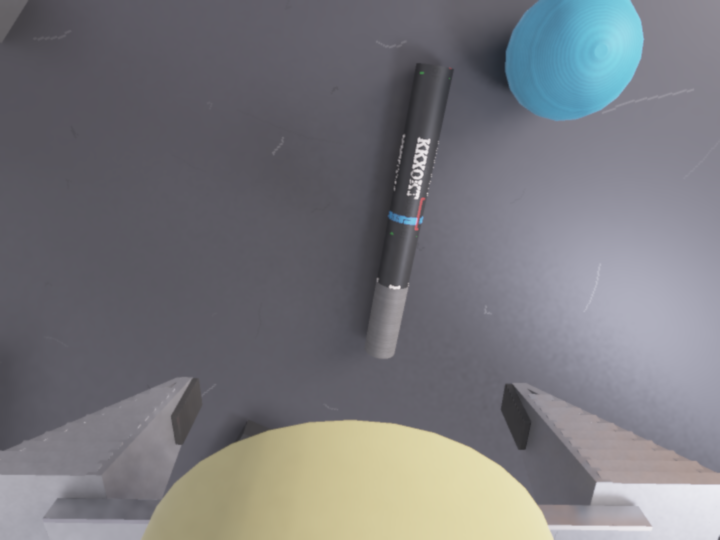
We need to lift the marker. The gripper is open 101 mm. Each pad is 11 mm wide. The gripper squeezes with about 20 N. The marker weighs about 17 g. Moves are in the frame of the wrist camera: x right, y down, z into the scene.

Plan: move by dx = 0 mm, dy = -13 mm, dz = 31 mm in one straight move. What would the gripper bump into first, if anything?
Nothing

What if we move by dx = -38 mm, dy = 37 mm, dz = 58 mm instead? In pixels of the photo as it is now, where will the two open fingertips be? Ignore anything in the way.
(163, 438) and (381, 441)

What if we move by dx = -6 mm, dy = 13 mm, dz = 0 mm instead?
(183, 431) and (484, 435)

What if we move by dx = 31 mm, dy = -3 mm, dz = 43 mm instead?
(307, 356) and (541, 360)

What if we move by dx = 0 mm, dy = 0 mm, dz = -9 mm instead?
(191, 399) and (511, 404)

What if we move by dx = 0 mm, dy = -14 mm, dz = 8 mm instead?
(209, 346) and (494, 351)

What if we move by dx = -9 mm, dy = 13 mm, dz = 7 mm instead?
(183, 424) and (472, 429)
